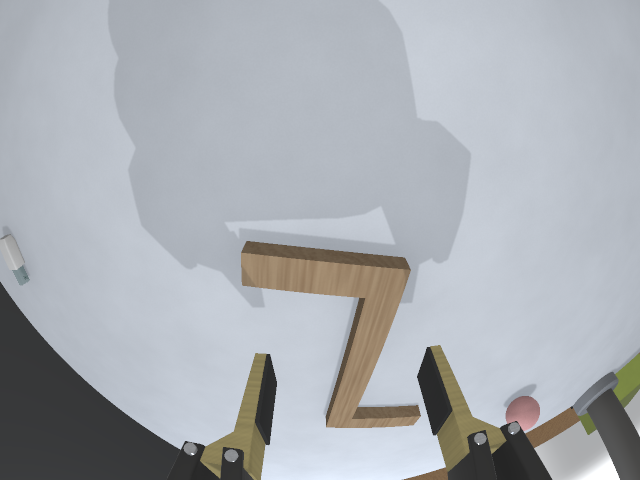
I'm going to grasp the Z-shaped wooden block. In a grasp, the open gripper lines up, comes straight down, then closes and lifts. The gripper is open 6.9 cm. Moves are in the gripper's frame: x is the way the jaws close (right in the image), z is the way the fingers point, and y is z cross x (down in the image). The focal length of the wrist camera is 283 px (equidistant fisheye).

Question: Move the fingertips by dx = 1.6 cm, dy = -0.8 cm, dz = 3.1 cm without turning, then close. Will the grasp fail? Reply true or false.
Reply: false

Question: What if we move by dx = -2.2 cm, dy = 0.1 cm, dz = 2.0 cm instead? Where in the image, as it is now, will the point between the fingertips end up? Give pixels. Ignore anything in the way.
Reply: (302, 340)

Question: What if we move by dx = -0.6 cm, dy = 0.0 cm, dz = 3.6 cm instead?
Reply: (333, 316)

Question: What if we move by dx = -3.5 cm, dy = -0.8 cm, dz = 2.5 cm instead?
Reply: (277, 320)

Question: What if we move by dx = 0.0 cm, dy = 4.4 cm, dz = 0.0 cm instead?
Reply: (345, 412)

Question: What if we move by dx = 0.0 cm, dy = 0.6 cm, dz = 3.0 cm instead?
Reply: (344, 332)

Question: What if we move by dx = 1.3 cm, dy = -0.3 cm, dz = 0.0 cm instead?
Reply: (378, 362)
